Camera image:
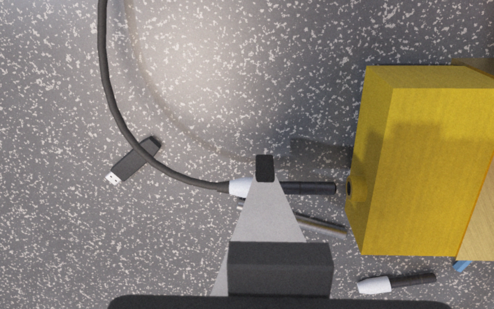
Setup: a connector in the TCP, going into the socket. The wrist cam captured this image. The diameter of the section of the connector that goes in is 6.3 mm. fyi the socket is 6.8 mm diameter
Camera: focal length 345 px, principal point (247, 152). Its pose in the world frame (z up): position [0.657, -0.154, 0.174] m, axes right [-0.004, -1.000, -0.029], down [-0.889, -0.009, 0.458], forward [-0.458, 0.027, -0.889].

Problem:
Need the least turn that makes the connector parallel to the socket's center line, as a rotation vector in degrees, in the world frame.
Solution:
[0, 0, 0]
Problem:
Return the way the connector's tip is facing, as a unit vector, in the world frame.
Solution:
[0.00, -1.00, 0.00]
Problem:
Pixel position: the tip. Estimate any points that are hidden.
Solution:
(335, 188)
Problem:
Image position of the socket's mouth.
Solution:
(348, 188)
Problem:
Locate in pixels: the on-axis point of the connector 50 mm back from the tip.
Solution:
(230, 187)
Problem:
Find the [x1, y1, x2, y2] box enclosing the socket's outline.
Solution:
[347, 181, 350, 195]
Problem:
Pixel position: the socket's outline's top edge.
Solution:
(348, 181)
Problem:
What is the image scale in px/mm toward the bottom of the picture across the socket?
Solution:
2.1
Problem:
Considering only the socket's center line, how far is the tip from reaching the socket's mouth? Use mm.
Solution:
6.3 mm
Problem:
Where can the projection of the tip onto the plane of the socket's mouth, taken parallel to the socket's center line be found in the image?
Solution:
(348, 188)
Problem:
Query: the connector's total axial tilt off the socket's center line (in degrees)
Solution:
0°
